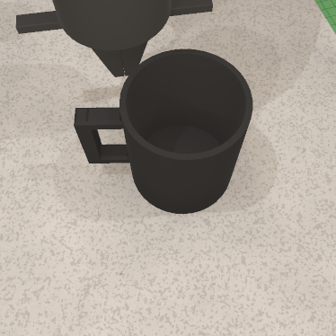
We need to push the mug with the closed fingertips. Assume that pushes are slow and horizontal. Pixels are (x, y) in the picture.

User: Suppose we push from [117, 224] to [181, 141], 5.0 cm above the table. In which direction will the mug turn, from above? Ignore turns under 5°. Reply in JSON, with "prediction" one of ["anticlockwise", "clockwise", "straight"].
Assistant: {"prediction": "anticlockwise"}
